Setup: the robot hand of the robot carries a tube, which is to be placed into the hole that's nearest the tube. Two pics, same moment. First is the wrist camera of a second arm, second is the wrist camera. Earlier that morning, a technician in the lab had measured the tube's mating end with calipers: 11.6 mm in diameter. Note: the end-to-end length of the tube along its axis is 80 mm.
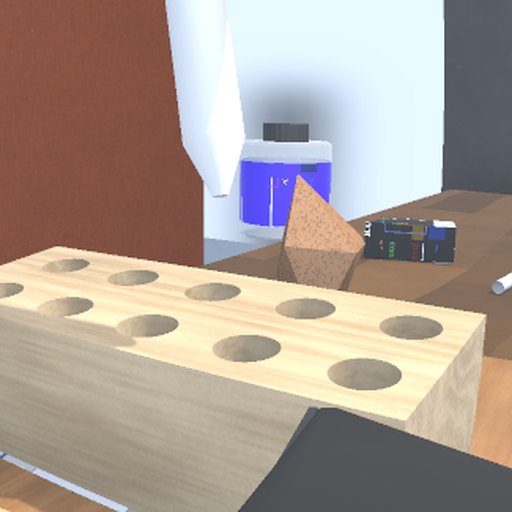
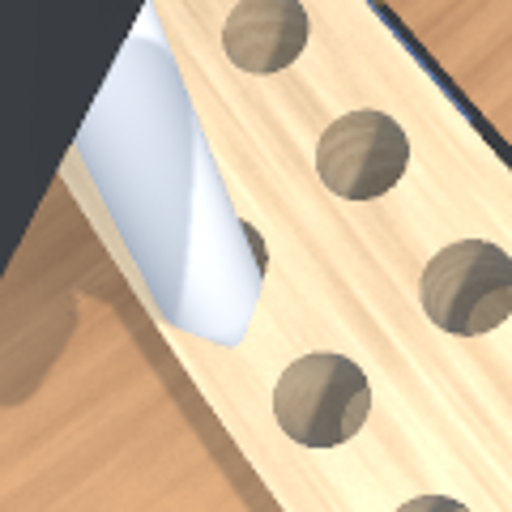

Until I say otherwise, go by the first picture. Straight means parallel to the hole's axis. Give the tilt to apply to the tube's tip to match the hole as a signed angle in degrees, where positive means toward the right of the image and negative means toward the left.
-4°

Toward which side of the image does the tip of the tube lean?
Right

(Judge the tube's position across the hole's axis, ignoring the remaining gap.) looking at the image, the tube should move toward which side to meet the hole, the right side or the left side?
the right side

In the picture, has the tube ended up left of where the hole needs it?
Yes

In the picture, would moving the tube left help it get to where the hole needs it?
No

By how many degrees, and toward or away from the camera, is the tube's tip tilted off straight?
21 degrees, toward the camera.

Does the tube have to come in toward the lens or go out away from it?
in

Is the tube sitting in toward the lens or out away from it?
out
